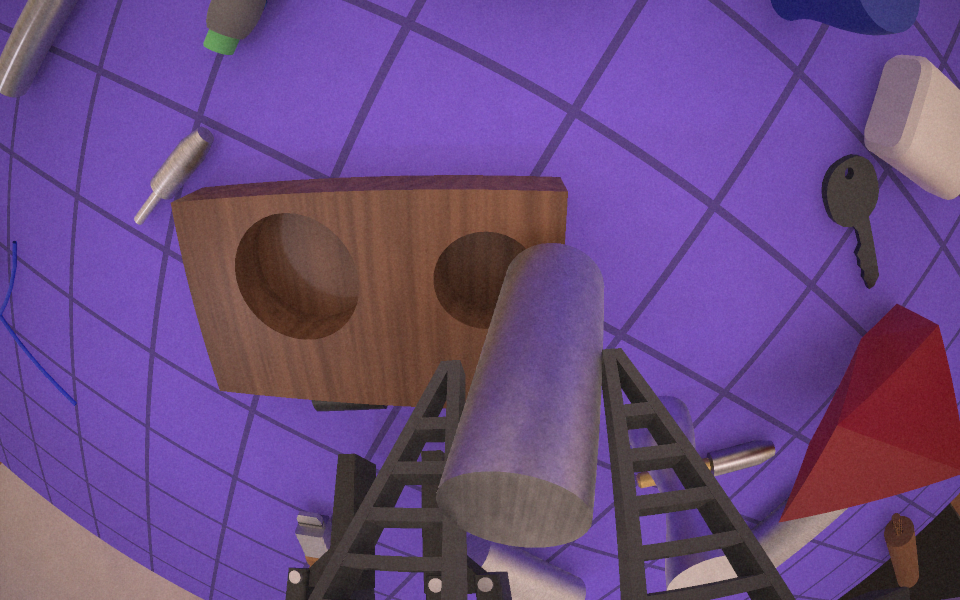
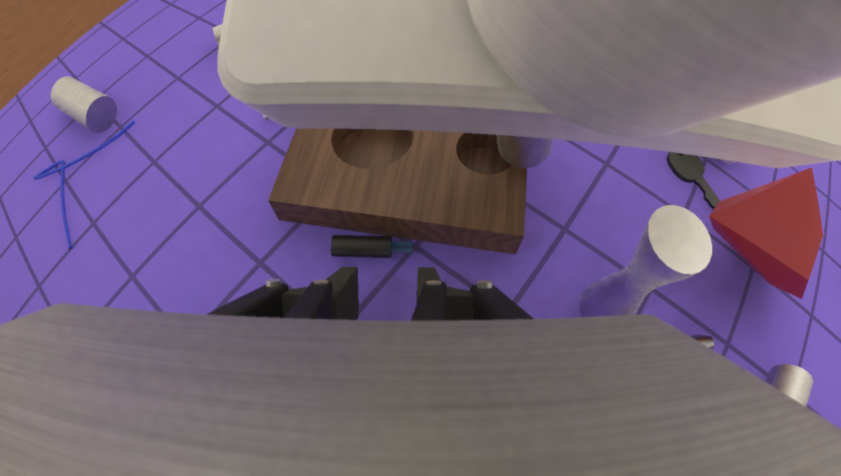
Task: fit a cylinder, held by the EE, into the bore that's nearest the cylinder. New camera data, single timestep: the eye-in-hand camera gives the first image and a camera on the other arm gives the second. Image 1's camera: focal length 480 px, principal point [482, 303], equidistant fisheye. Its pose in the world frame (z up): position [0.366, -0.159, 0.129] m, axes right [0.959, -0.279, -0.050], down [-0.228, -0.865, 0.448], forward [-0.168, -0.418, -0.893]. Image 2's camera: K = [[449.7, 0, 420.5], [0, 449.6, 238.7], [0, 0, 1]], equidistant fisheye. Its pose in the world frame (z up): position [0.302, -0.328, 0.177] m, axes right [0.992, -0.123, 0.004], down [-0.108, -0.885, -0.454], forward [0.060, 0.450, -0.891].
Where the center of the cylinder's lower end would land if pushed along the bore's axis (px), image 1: [552, 276]
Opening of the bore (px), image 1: [486, 282]
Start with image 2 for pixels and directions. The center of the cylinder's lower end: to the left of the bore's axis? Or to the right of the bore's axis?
Right
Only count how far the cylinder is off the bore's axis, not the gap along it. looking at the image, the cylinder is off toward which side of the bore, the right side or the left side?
the right side
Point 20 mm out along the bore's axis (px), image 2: [491, 120]
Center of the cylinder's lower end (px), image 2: [524, 144]
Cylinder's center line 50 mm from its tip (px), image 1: [524, 458]
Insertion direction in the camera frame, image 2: [0.00, 0.45, 0.89]
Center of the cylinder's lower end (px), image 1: [554, 286]
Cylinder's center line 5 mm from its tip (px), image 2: [524, 138]
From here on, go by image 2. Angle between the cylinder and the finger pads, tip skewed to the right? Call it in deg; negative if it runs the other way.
10.4
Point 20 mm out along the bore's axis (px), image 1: [482, 319]
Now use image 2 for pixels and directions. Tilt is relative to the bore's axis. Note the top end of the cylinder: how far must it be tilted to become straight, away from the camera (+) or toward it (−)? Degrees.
12.0°
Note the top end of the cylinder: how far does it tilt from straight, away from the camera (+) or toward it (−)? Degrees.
-12.0°
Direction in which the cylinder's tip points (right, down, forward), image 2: [0.18, 0.30, 0.94]
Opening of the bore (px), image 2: [485, 150]
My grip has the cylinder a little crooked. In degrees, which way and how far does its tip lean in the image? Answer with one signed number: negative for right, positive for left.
-7.7°
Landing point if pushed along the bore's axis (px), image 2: [522, 152]
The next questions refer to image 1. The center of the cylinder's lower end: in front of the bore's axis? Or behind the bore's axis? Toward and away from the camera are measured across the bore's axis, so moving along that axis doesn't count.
In front
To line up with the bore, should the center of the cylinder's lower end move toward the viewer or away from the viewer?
Away
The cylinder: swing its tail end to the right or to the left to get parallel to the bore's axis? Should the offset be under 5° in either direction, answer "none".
Right
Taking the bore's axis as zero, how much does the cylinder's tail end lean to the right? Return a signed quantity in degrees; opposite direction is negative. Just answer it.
-10.1
